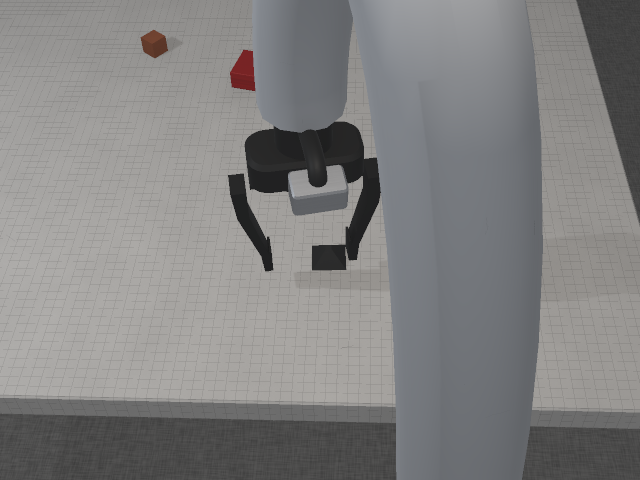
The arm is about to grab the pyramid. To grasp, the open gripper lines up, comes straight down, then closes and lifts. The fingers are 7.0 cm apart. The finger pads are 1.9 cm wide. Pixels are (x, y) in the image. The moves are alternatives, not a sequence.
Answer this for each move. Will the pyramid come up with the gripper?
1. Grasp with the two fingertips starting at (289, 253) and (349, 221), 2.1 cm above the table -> No.
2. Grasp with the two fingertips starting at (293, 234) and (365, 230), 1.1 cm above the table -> No.
